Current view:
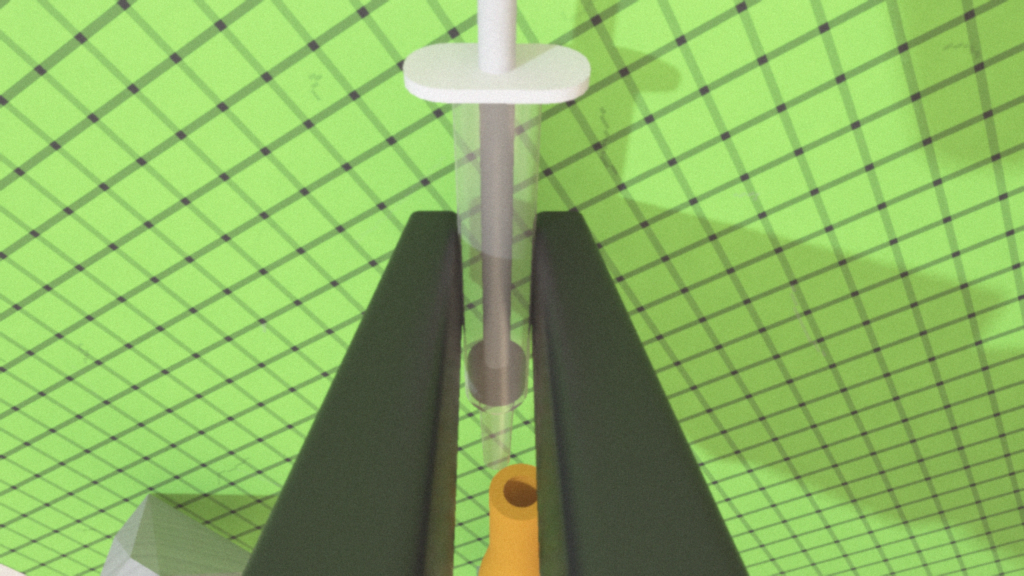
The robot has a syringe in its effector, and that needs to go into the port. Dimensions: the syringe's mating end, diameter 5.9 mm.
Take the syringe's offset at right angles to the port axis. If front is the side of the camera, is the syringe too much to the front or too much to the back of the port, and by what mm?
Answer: Too much to the back, 2 mm.
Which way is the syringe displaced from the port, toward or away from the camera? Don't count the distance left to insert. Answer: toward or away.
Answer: away
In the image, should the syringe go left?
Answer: No
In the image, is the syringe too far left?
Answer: Yes
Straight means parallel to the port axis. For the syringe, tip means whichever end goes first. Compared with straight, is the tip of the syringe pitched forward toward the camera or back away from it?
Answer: The tip is pitched back away from the camera.
